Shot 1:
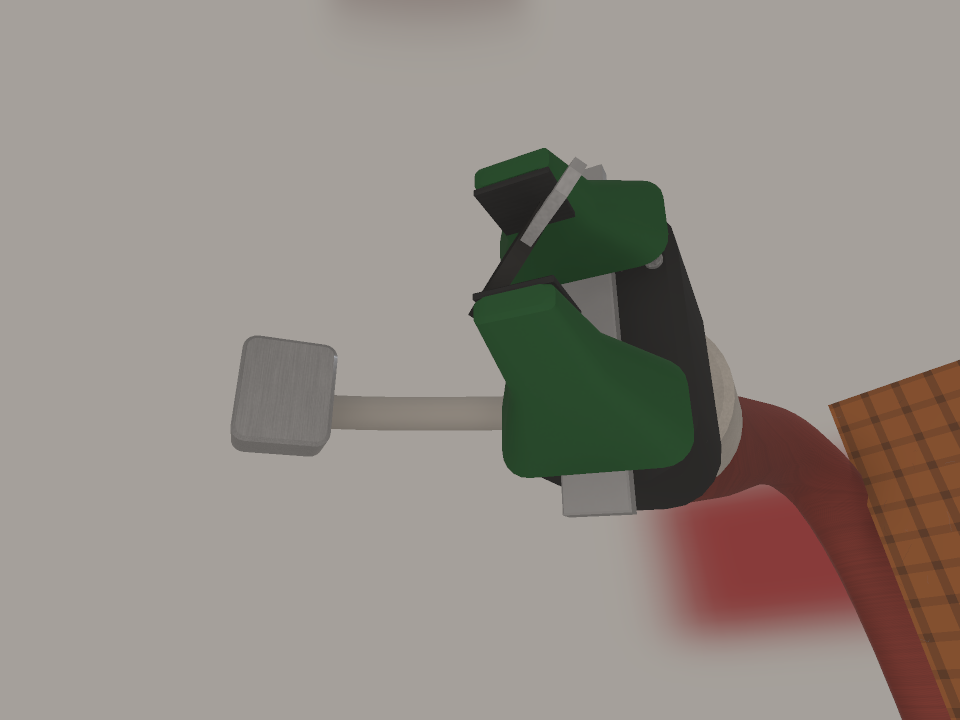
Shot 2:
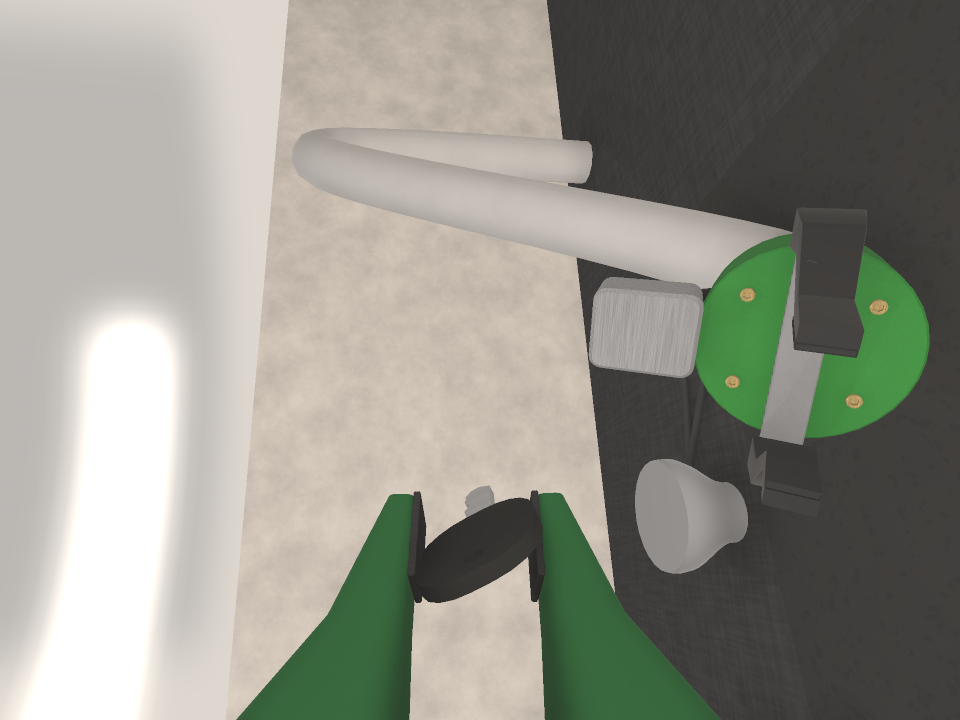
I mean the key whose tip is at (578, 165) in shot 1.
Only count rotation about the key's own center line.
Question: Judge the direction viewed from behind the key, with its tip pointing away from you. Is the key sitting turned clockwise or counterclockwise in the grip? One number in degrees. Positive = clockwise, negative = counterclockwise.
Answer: -28

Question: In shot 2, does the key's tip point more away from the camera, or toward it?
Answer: away

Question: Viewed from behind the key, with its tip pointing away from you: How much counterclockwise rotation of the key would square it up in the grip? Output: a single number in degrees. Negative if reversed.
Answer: -28

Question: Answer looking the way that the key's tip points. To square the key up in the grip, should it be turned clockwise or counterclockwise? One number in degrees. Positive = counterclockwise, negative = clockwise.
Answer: -28

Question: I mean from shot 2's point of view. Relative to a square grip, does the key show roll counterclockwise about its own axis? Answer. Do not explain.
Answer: yes
